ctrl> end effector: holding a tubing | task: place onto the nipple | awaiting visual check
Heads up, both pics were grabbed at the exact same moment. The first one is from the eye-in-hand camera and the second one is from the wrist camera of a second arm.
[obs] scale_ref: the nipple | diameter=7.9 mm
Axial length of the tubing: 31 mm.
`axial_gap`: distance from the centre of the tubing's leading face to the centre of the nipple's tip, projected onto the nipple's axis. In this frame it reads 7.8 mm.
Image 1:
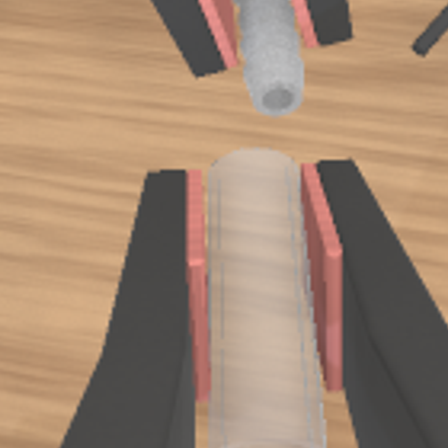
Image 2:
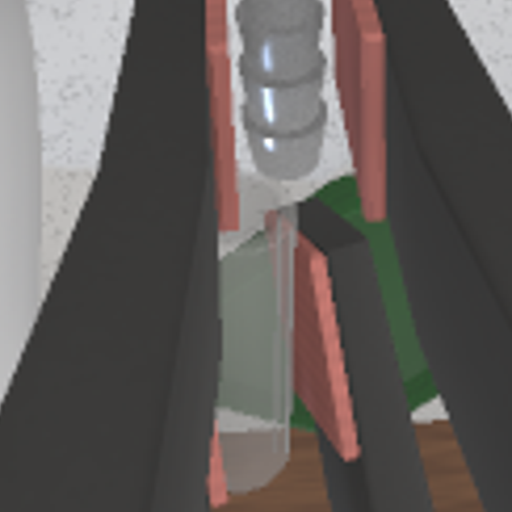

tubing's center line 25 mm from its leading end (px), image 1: [264, 388]
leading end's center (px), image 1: [253, 173]
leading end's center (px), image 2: [239, 207]
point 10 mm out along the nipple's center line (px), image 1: [286, 163]

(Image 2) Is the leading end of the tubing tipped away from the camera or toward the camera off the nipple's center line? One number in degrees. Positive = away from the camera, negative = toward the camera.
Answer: -3

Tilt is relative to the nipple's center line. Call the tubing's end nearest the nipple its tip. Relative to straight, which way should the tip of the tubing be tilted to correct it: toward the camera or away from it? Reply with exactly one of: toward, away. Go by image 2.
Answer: away
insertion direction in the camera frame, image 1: [-0.07, -0.67, 0.74]

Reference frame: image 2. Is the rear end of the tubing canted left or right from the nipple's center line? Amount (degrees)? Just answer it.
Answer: left, 3 degrees

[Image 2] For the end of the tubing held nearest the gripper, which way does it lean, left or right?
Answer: left
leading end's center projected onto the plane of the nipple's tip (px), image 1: [248, 123]
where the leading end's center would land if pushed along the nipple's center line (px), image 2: [234, 138]
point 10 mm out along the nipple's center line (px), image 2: [290, 246]
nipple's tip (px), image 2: [286, 157]
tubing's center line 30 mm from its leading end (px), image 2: [238, 432]
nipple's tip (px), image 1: [277, 99]

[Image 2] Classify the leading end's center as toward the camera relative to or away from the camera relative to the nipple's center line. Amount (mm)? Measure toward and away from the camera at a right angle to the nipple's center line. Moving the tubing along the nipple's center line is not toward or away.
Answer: away, 3.0 mm

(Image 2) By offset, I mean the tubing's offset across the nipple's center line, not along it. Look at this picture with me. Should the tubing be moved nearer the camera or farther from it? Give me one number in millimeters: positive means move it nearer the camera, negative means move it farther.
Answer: +3.0 mm

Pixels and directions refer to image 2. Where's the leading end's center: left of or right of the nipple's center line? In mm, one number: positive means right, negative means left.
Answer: -4.6

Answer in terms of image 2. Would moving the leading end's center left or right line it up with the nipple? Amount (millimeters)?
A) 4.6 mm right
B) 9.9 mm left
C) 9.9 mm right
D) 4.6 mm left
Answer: A

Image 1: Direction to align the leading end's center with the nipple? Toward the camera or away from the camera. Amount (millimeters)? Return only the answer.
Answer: toward, 3.8 mm

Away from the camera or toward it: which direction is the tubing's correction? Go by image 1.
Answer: Toward the camera.
